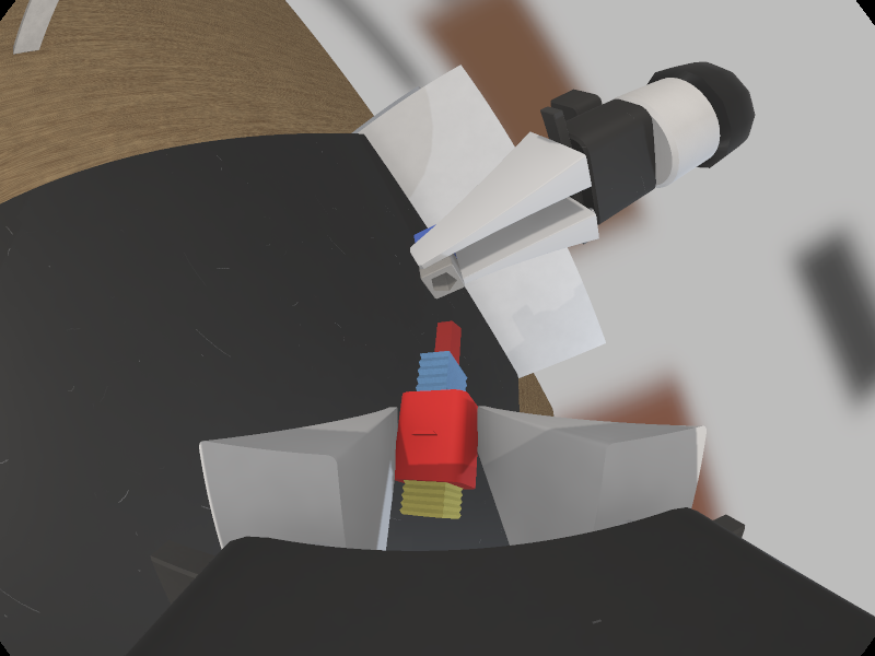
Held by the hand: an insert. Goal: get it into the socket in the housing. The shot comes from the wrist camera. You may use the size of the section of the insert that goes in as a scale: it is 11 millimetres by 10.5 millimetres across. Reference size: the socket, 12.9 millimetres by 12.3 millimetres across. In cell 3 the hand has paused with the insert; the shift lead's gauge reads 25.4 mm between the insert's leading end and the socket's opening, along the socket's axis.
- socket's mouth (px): (443, 282)
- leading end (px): (448, 327)
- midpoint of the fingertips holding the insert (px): (437, 428)
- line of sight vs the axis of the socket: 44 degrees
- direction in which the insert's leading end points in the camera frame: [0.09, -0.85, 0.52]
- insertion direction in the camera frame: [-0.14, -0.77, 0.62]
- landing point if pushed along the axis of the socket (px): (439, 288)
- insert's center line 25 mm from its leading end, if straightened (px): (458, 374)
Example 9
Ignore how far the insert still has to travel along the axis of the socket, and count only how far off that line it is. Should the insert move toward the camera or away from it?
toward
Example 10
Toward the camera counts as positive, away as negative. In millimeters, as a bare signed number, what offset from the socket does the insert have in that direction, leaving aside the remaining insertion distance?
-3.2
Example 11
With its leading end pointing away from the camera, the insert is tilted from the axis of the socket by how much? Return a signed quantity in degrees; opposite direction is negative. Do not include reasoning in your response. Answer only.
-5
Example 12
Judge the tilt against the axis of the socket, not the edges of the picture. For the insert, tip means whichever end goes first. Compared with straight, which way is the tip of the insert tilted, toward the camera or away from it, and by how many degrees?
Toward the camera, 5°
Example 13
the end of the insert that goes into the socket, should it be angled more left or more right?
left
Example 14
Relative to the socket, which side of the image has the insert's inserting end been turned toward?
Right
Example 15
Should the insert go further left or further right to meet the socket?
right
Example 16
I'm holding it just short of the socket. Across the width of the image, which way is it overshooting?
To the left.
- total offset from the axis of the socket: 4.0 mm
